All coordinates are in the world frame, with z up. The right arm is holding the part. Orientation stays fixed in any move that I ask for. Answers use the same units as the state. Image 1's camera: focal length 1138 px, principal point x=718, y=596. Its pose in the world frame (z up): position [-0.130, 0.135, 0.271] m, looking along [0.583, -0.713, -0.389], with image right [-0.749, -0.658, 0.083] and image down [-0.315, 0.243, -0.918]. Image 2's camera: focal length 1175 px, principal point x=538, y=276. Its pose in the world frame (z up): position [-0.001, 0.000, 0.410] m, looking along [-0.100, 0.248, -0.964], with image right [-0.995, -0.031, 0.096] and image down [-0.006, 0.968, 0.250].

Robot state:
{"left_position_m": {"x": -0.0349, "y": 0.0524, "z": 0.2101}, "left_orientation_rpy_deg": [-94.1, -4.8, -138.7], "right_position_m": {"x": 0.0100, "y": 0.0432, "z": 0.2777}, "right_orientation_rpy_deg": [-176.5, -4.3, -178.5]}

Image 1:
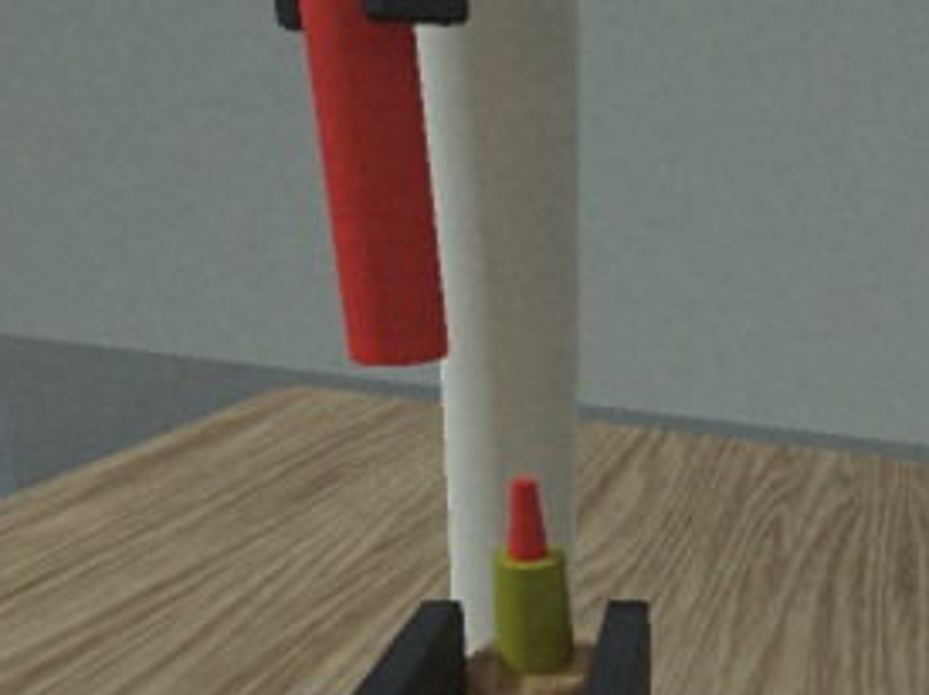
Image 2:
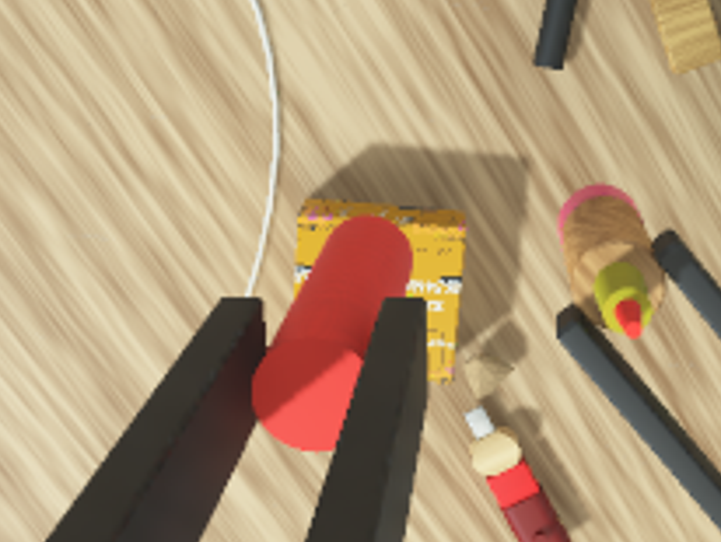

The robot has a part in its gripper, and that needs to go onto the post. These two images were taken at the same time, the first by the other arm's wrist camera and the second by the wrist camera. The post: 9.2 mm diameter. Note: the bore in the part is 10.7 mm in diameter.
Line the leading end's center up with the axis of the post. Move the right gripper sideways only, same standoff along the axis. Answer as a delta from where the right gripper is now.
{"x": -0.0416, "y": 0.0131, "z": 0.0015}
